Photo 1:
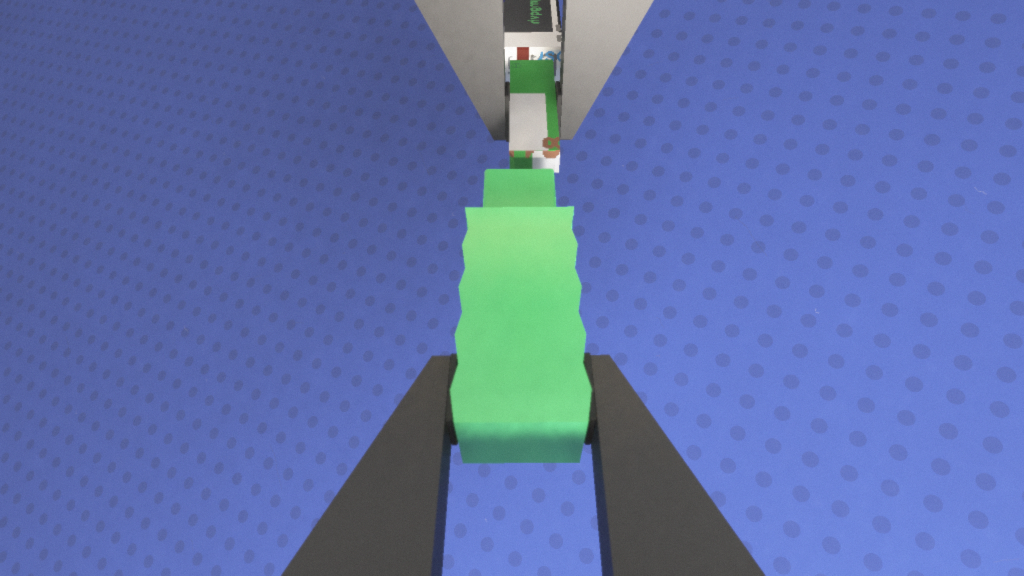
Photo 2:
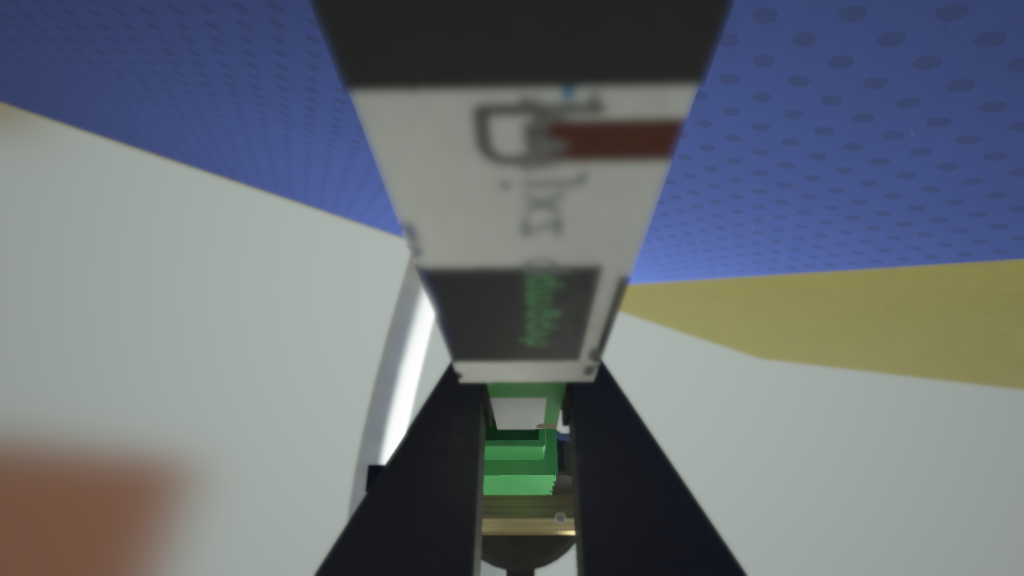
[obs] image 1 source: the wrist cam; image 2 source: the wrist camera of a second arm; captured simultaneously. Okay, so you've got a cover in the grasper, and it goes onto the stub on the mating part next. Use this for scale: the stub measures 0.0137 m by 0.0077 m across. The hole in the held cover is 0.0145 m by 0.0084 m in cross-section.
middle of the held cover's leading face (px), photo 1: (519, 185)
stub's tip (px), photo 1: (534, 164)
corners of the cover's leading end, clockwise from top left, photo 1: (484, 168), (554, 167), (552, 202), (486, 202)
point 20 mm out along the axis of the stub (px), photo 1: (536, 216)
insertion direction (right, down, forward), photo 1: [0.00, -0.78, 0.62]
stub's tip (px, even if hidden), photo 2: (526, 414)
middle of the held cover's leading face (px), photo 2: (510, 422)
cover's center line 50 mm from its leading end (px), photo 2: (514, 457)
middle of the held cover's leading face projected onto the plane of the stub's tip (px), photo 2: (509, 414)
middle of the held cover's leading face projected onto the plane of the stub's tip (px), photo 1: (519, 164)
